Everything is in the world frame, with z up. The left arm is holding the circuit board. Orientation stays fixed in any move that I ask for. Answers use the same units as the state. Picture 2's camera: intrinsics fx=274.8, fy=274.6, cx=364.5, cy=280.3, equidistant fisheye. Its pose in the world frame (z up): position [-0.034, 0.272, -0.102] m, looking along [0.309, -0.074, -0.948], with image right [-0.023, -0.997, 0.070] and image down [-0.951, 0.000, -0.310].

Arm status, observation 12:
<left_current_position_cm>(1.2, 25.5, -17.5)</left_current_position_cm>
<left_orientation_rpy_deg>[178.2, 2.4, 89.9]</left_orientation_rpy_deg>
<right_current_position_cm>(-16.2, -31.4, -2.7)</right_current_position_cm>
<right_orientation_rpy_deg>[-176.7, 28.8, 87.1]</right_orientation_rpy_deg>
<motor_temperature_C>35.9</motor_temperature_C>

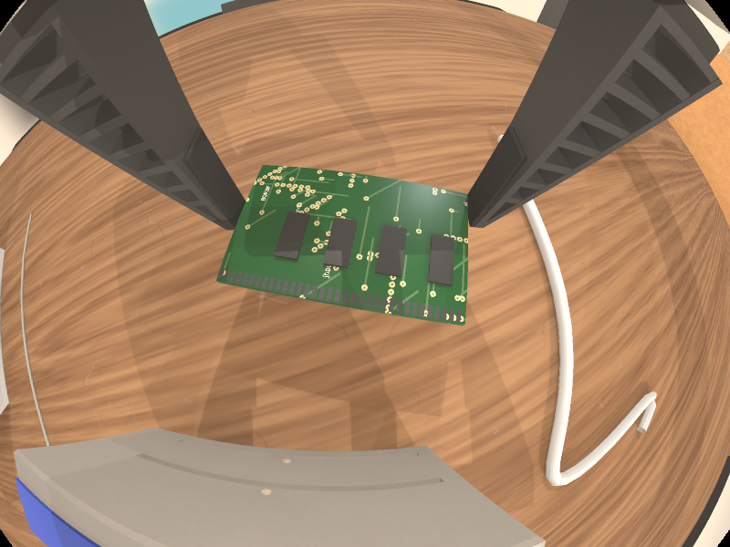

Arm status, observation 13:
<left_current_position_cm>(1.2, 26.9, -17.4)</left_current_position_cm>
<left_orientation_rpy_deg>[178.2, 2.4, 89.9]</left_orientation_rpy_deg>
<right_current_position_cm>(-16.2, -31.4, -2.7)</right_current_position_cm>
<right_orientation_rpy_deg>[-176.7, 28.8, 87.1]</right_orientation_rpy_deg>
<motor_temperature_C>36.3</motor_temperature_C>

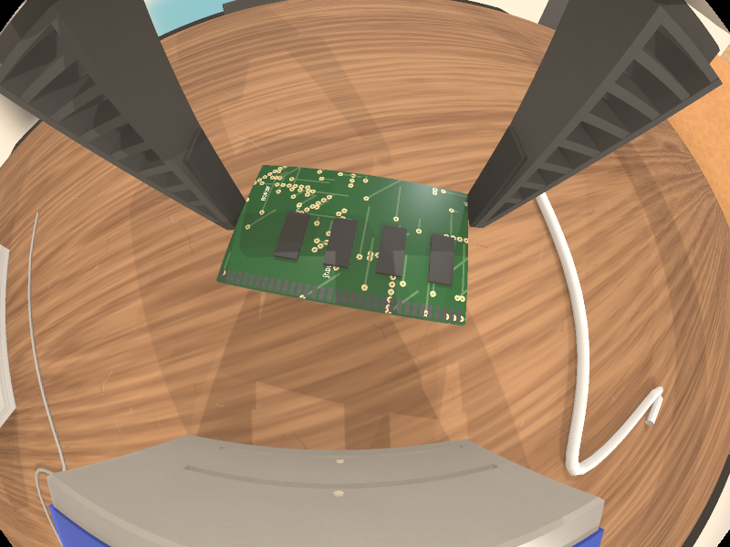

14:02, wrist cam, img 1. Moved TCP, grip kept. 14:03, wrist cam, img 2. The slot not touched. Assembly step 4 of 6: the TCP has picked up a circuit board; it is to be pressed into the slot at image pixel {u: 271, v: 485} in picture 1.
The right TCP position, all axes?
(-16.2, -31.4, -2.7)
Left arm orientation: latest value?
[178.2, 2.4, 89.9]
